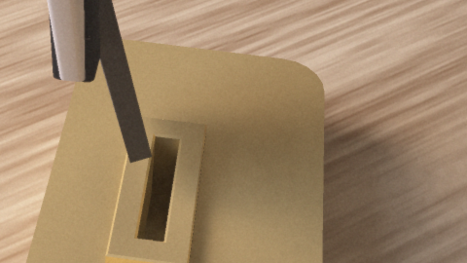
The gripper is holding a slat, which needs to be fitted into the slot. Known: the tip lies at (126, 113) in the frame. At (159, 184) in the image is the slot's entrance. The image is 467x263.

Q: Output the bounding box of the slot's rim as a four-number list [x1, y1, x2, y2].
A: [137, 134, 180, 240]
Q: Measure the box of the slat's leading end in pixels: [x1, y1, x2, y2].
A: [103, 67, 152, 163]
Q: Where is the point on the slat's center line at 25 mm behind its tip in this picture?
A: (102, 25)
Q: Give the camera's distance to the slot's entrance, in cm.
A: 20.1 cm
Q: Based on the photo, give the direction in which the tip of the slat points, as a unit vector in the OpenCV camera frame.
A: [0.16, 0.65, 0.75]
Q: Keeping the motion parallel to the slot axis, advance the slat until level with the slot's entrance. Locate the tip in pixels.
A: (125, 145)
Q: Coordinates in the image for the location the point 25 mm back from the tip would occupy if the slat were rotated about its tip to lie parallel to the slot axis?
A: (130, 21)
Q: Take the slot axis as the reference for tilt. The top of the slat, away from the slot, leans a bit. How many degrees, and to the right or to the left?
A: 12.0° to the left
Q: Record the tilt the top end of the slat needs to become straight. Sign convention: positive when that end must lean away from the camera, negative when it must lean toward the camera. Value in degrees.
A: 2.4°
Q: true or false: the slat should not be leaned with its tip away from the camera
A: true
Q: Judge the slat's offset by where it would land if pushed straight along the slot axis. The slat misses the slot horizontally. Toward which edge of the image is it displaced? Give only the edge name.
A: left
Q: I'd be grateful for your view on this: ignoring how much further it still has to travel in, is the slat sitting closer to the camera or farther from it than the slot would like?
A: farther
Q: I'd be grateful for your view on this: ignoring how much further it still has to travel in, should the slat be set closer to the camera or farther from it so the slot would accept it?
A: closer
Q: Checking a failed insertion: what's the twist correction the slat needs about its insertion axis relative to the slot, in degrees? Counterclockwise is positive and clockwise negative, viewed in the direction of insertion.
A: -20.9°
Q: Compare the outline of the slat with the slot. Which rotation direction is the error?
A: Counterclockwise
